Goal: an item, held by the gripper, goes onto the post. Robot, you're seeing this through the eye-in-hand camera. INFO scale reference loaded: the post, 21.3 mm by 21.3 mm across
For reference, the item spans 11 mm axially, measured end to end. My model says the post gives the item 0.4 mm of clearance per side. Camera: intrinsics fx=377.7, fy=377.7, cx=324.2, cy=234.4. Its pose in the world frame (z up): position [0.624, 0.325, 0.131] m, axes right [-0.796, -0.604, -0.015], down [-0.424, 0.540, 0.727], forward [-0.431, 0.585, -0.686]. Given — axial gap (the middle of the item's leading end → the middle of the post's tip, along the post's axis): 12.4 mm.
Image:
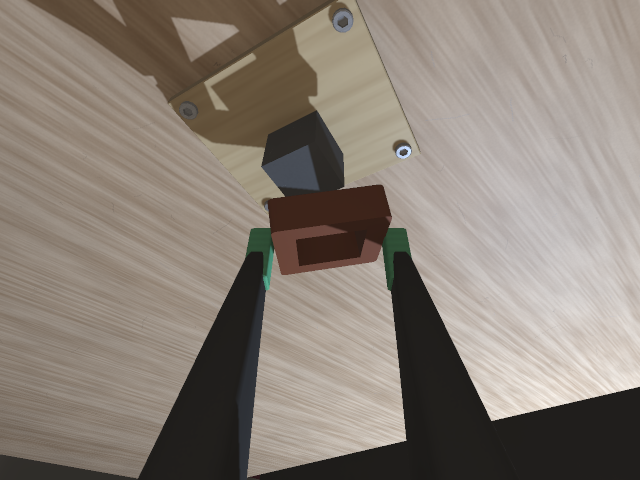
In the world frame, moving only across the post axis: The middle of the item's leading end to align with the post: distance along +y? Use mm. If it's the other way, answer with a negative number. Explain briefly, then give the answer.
Move right ≈ -8.2 mm, along [-0.83, -0.56, 0.00]
Move to the far side ≈ -7.9 mm, along [-0.56, 0.83, 0.00]
y: -8.2 × -0.56 + -7.9 × 0.83 = -2.0 mm
So: -2.0
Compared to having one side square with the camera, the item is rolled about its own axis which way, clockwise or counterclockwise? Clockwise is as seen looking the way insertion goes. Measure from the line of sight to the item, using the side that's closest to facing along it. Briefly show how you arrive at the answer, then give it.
Across its leading end, its midline runs from (273, 226) to (376, 212)
Square to the camera, that would run from (273, 228) to (376, 209)
So it's rolled about 6° clockwise
So: clockwise
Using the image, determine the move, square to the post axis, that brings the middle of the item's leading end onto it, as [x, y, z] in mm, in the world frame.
[11.2, -2.0, 0.0]
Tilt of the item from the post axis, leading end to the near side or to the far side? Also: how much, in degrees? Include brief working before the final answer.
Leading end at (325, 219)
10 mm back along its center line: (330, 245)
If it were straight, that would be at (324, 240)
The difference has a component of 5.8 px to the far side
At about 2.04 px/mm, that's 5.8 / 2.04 = 2.8 mm
Its tail end leans asin(2.8 / 10) = 16° that way, so its leading end points to the near side
So: 16° to the near side
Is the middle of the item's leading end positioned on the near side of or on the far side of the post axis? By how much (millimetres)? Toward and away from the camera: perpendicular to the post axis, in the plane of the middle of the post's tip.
7.9 mm to the far side
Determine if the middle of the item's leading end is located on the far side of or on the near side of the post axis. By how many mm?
7.9 mm to the far side
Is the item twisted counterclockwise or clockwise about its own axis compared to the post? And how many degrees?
28° clockwise
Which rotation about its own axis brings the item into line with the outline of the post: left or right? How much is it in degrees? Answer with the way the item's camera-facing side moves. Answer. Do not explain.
28° left
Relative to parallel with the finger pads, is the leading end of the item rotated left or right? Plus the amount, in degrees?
10° left
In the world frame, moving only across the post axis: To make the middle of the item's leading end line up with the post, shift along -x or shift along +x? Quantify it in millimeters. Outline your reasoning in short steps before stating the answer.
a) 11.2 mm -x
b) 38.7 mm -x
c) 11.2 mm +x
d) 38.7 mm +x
Move right ≈ -8.2 mm, along [-0.83, -0.56, 0.00]
Move to the far side ≈ -7.9 mm, along [-0.56, 0.83, 0.00]
x: -8.2 × -0.83 + -7.9 × -0.56 = 11.2 mm
So: c
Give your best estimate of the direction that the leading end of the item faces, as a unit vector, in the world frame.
[0.32, -0.13, -0.94]
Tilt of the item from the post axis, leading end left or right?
left
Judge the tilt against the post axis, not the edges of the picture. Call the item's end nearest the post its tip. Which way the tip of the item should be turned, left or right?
It should be turned to the right.
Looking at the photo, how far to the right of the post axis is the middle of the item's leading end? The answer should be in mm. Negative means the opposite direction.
8.2
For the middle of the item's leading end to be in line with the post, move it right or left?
left
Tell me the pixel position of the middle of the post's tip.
(303, 177)
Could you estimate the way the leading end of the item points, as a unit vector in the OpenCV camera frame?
[-0.16, -0.89, 0.43]
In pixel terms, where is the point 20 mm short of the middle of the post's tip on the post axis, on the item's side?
(300, 216)
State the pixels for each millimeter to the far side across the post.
2.3
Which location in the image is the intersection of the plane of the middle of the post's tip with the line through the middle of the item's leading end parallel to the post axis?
(325, 195)
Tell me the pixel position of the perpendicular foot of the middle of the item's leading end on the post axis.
(301, 200)
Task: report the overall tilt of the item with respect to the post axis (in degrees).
20
